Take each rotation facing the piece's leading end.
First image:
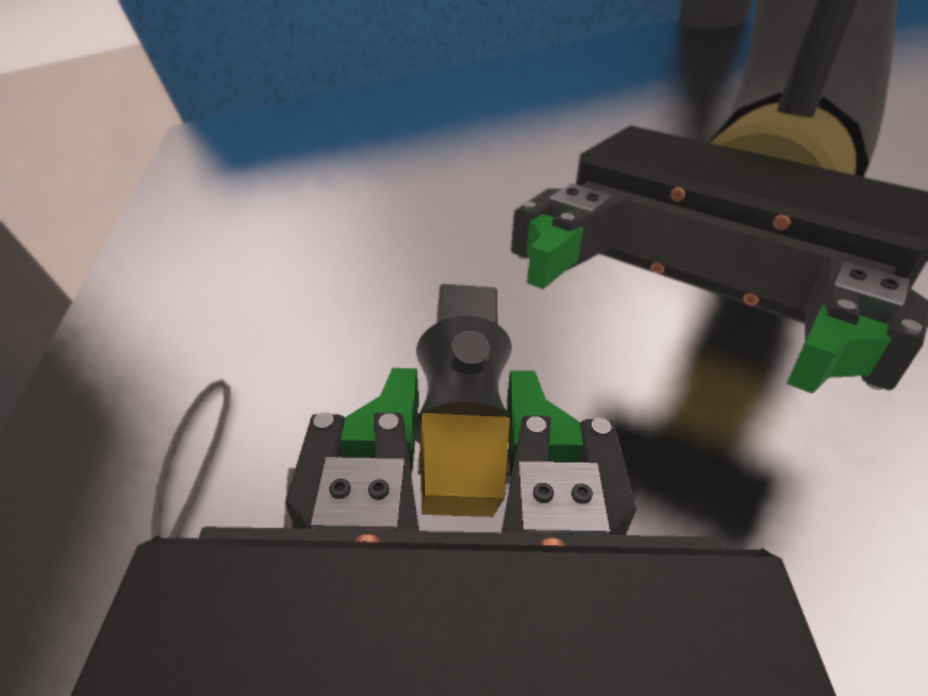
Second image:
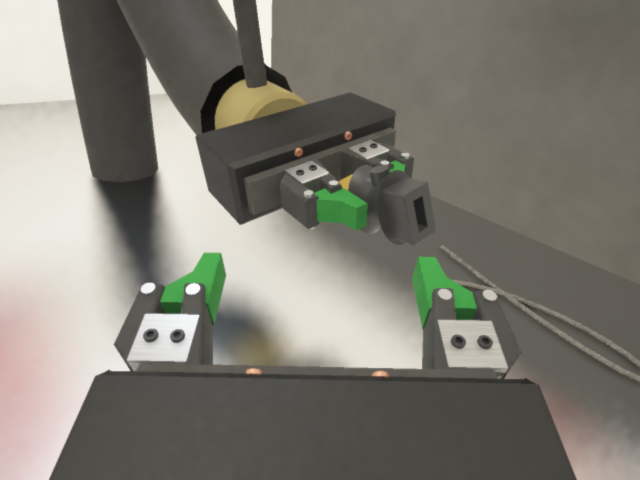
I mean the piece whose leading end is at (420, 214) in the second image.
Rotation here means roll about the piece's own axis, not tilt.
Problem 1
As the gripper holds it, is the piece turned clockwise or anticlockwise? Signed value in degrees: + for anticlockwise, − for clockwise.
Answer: +5
